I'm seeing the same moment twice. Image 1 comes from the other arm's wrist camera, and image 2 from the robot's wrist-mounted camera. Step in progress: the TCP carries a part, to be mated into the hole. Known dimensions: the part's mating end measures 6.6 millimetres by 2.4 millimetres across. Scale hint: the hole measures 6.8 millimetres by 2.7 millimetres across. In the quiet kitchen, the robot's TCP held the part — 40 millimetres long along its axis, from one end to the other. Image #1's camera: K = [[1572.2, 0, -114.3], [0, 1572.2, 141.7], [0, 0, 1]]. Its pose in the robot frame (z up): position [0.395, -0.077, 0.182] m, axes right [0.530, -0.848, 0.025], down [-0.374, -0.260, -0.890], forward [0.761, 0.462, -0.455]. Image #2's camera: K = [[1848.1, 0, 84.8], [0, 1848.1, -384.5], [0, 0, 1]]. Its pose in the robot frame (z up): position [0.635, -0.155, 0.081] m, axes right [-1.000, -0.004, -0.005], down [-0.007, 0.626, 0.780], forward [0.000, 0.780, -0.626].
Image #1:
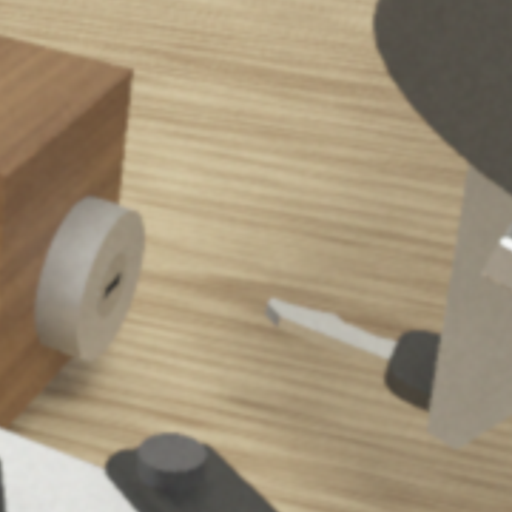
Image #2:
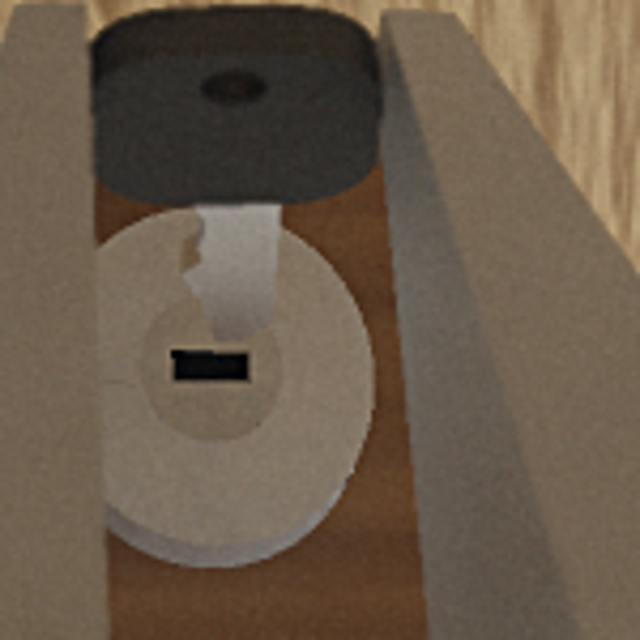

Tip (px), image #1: [268, 306]
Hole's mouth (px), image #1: [112, 285]
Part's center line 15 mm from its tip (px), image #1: [353, 339]
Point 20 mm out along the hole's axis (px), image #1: [216, 320]
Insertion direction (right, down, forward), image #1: [-0.85, -0.26, 0.46]
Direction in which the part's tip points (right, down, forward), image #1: [-0.86, -0.34, 0.37]
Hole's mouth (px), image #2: [210, 366]
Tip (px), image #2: [225, 325]
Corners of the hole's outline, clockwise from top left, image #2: [171, 350], [249, 351], [250, 382], [172, 382]
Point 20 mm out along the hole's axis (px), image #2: [225, 288]
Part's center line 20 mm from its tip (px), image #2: [229, 193]
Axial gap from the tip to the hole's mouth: 28.3 mm
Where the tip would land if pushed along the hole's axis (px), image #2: [204, 433]
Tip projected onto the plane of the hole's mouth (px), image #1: [116, 257]
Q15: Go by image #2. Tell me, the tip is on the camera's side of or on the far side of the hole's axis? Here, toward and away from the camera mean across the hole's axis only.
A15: Camera's side
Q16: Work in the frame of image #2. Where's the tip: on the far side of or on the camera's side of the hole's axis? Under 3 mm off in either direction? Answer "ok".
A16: Camera's side
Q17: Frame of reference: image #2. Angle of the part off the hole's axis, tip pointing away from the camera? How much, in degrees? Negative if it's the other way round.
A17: -6
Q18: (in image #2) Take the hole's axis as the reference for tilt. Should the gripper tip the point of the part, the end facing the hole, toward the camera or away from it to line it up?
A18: Away from it
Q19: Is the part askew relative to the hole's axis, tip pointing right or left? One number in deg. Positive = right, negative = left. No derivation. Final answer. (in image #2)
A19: 4
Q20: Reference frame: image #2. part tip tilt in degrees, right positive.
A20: 4
